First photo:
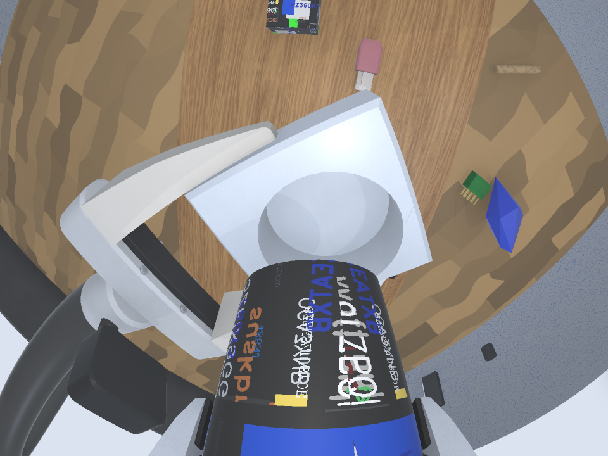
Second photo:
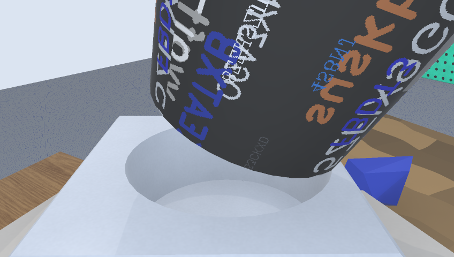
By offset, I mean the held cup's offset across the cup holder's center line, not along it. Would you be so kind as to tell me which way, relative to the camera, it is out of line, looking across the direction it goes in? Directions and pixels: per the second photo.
Toward the camera
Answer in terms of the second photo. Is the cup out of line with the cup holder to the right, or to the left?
right
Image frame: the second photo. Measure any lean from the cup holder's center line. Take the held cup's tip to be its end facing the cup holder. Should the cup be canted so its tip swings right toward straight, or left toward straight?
Right
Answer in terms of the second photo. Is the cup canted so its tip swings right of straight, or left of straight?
Left
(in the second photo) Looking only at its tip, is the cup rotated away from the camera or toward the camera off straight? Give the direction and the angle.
Away from the camera, 8°
